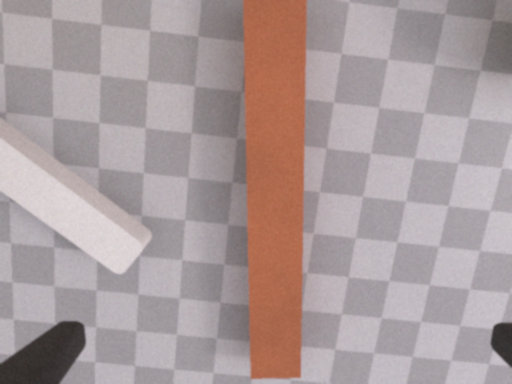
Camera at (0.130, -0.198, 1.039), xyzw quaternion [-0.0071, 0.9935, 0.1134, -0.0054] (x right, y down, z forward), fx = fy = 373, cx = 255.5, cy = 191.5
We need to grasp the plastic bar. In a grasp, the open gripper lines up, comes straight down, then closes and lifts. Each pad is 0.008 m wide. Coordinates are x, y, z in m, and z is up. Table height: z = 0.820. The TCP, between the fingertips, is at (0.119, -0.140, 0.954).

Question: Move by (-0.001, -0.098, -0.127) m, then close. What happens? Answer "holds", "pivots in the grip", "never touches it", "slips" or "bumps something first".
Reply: holds

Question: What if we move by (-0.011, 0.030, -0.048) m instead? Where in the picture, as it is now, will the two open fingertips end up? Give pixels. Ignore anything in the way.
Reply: (170, 328) and (431, 328)
